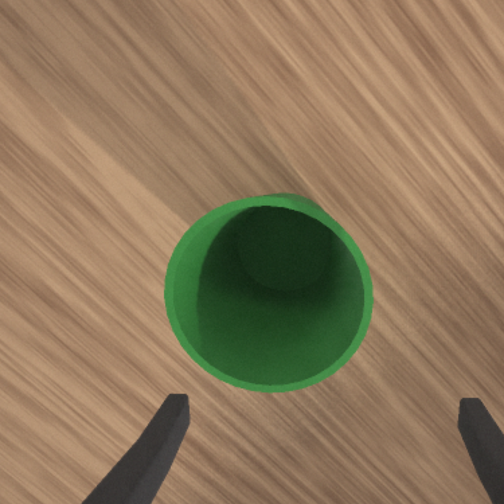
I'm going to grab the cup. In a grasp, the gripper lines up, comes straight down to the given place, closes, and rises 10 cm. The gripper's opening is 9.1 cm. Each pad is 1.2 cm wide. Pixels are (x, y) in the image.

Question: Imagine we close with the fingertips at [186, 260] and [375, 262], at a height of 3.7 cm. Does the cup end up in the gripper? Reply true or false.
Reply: true
